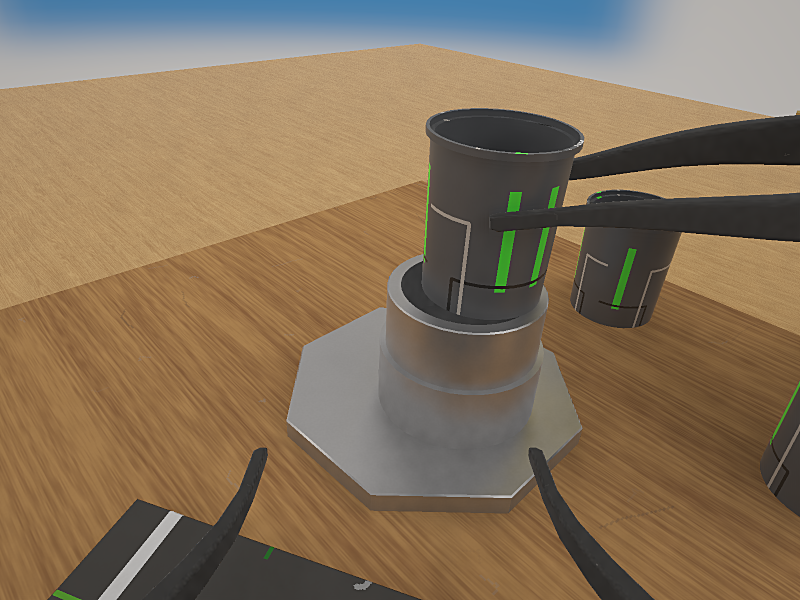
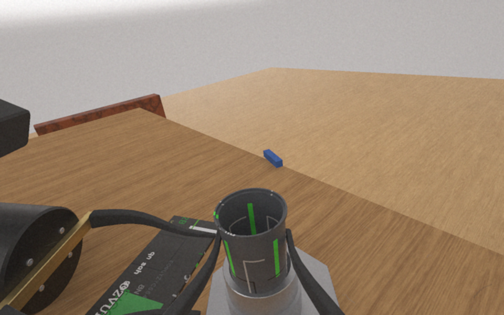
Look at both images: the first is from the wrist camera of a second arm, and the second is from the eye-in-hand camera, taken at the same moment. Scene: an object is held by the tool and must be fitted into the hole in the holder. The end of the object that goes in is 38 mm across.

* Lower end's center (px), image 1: (480, 286)
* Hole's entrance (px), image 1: (467, 286)
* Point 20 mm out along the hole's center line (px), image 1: (474, 230)
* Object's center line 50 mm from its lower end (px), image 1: (503, 131)
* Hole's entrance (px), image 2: (259, 262)
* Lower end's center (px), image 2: (259, 267)
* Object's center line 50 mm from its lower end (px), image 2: (250, 210)
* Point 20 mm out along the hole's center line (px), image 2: (256, 241)
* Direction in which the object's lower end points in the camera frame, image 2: [0.12, 0.87, 0.49]
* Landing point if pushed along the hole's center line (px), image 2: (259, 267)
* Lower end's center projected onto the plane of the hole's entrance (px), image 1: (480, 287)
